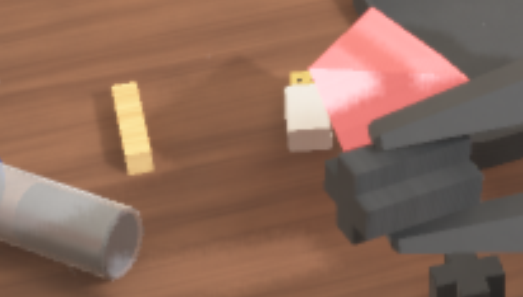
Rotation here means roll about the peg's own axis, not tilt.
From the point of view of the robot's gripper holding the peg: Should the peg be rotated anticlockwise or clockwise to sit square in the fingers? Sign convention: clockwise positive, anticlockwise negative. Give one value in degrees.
+24
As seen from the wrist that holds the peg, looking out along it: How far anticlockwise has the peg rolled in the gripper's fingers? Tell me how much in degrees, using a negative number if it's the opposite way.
+24
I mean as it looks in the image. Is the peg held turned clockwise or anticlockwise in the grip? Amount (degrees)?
clockwise, 24 deg
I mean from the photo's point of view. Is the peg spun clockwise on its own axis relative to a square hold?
yes
